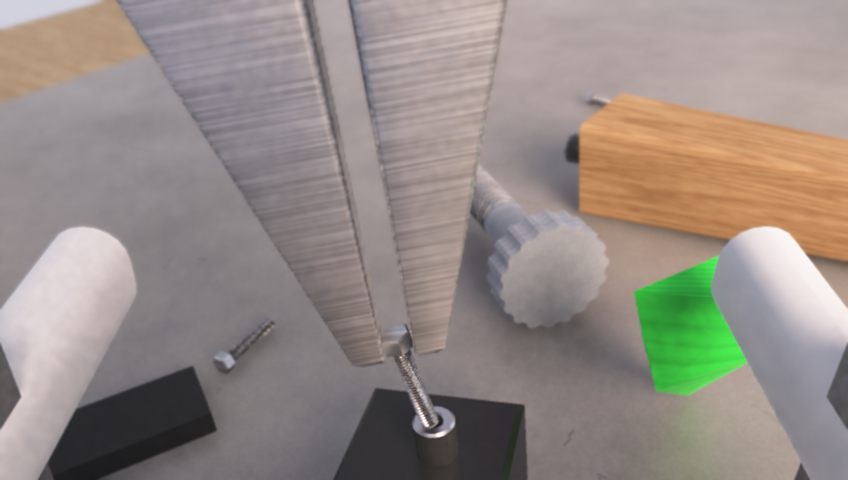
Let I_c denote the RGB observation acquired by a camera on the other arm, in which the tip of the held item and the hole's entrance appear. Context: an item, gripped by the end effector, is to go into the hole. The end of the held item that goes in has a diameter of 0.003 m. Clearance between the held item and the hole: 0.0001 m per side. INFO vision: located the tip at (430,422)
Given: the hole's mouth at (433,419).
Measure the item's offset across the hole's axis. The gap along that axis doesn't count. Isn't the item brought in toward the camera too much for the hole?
Yes
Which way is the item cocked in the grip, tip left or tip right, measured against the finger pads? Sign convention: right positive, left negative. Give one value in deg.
+9
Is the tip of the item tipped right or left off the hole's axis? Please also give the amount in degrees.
right, 12 degrees
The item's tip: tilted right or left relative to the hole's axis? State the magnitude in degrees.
right, 12 degrees
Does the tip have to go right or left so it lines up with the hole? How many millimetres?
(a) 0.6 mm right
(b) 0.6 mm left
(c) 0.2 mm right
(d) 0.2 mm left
a
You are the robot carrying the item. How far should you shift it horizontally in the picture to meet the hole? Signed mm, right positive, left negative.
+0.6 mm
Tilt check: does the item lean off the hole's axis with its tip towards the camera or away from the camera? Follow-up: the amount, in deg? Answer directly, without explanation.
towards, 4 degrees
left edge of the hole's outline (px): (423,421)
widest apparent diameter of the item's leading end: 18 px
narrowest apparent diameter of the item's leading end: 12 px
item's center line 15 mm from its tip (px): (401,352)
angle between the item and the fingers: 9 degrees
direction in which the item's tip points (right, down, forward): [0.30, 0.84, 0.45]
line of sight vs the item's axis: 51 degrees
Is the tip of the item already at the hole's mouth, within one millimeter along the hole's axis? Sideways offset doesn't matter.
yes
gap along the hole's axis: 0.7 mm
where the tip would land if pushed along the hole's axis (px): (430,426)
